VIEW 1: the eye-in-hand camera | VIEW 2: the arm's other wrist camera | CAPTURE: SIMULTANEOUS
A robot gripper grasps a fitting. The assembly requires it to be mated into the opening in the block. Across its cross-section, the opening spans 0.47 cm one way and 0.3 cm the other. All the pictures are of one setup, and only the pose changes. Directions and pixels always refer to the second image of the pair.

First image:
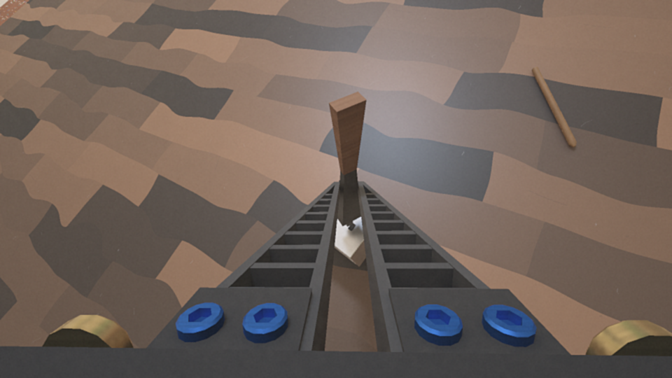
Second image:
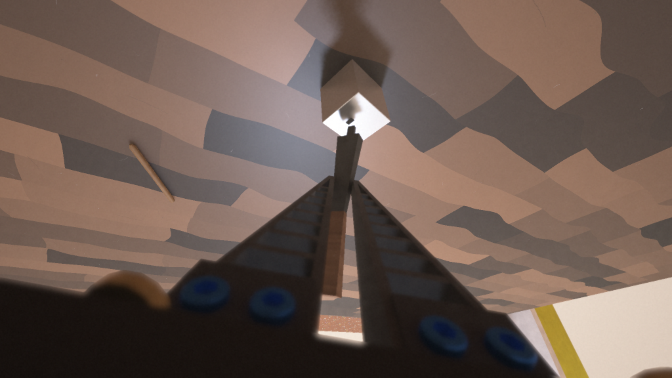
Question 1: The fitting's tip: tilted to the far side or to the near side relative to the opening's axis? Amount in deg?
Near side, 7 degrees
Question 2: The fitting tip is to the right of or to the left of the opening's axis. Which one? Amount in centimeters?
Right, 0.1 cm
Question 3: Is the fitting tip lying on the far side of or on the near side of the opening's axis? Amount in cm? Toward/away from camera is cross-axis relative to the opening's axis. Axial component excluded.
Far side, 0.1 cm
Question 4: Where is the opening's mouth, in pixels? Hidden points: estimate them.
(349, 121)
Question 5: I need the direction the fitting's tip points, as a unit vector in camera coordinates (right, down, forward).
[0.16, -0.88, 0.44]

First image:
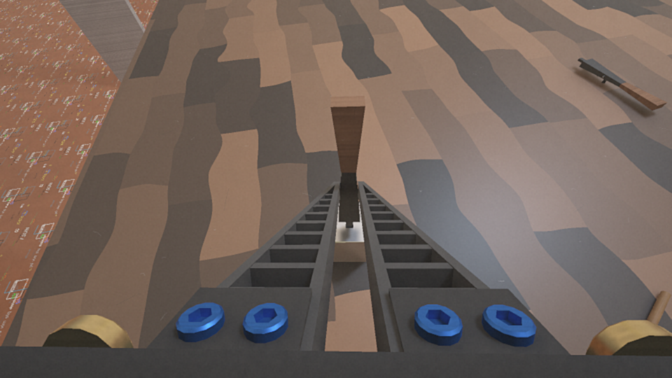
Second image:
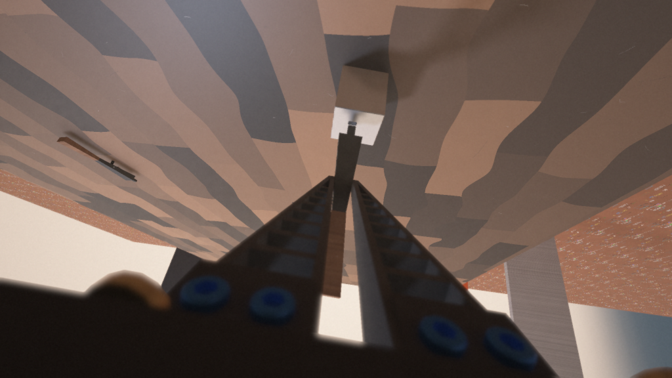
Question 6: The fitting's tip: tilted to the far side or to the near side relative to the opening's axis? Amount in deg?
0 degrees
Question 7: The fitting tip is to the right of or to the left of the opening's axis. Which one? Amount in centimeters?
0.0 cm
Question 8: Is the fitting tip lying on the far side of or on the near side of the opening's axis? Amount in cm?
0.0 cm
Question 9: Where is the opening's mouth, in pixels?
(352, 123)
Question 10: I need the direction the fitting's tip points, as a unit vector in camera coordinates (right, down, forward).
[0.16, -0.88, 0.44]

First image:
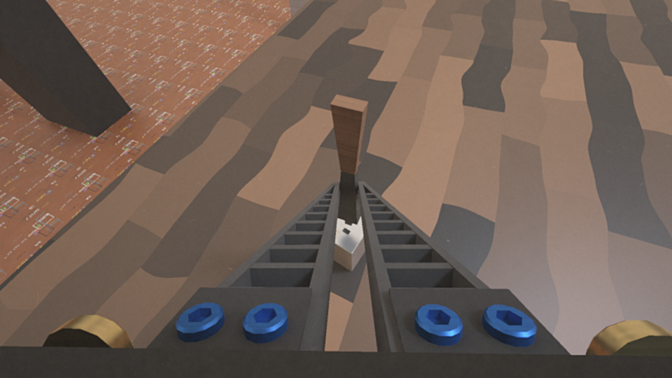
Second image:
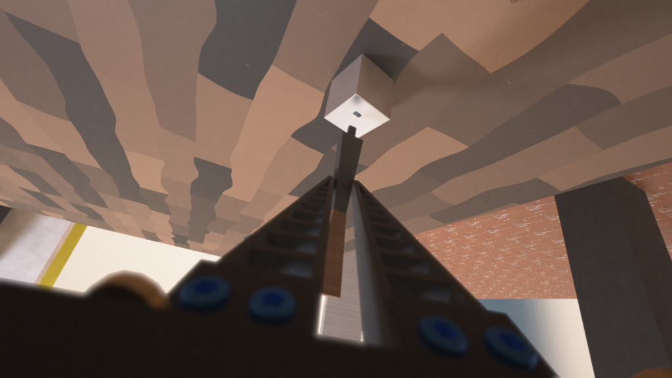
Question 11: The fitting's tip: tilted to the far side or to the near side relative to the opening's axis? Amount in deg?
Far side, 1 degree
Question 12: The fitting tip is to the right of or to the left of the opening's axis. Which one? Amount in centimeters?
Left, 0.2 cm
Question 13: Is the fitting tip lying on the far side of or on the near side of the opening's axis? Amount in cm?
Far side, 0.1 cm
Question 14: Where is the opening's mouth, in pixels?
(357, 114)
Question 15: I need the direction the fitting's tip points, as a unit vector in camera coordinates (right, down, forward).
[0.16, -0.87, 0.46]

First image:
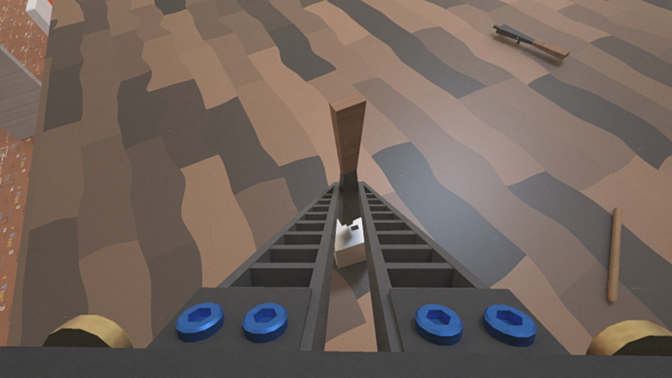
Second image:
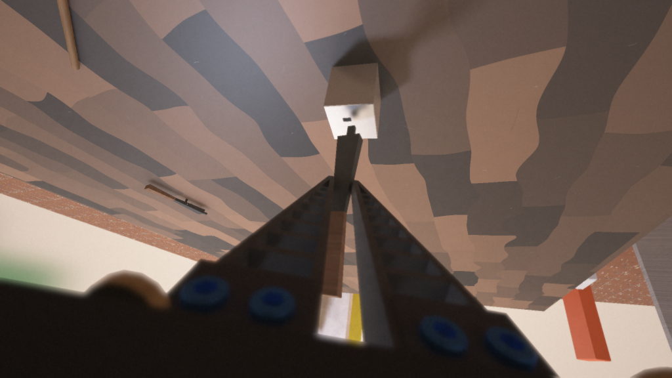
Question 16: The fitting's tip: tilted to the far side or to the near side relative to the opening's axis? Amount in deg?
Near side, 1 degree
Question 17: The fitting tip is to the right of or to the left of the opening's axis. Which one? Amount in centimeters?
Right, 0.3 cm
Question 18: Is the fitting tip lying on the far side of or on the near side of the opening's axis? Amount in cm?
Far side, 0.1 cm
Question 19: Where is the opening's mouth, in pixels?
(347, 119)
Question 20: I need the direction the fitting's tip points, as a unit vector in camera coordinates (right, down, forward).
[0.16, -0.88, 0.44]

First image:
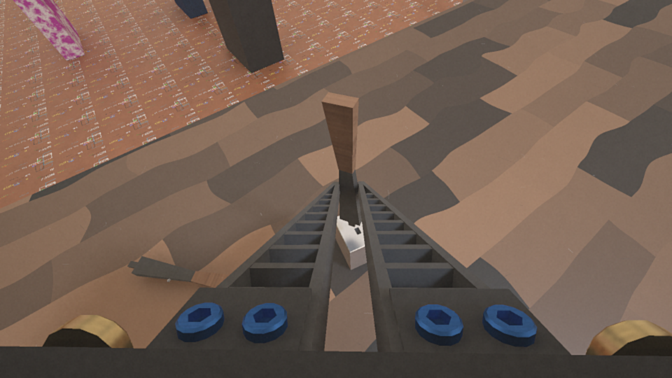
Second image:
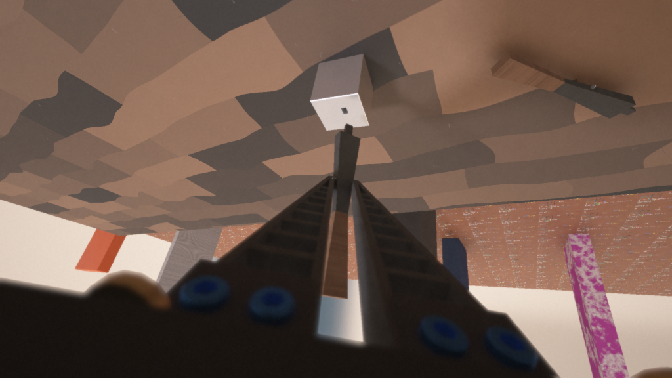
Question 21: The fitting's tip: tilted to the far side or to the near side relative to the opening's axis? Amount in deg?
Near side, 1 degree
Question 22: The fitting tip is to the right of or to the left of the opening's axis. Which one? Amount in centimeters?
Right, 0.3 cm
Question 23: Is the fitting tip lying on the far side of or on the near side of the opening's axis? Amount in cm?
Near side, 0.1 cm
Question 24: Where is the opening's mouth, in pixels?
(344, 110)
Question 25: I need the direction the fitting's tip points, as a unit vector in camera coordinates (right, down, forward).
[0.11, -0.90, 0.43]

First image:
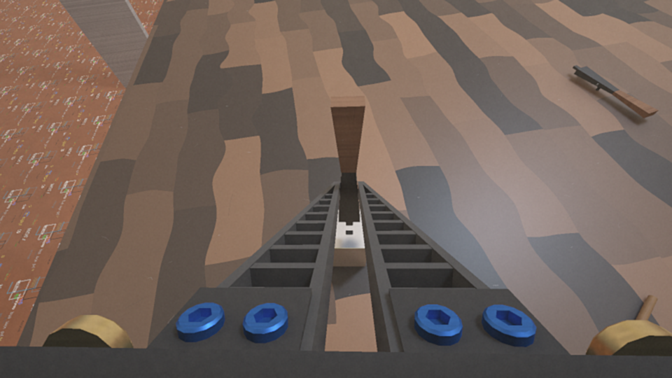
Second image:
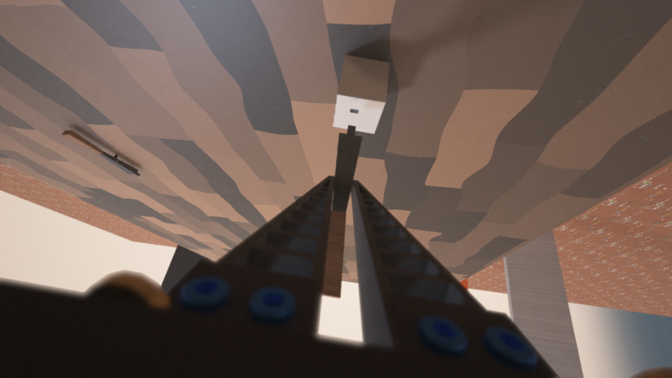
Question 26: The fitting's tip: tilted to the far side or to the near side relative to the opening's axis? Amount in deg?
0 degrees
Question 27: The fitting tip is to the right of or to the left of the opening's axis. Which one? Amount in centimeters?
0.0 cm
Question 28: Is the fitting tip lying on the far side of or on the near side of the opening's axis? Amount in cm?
0.0 cm
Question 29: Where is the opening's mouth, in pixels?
(354, 111)
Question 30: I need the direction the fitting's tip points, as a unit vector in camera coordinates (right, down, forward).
[0.16, -0.88, 0.44]
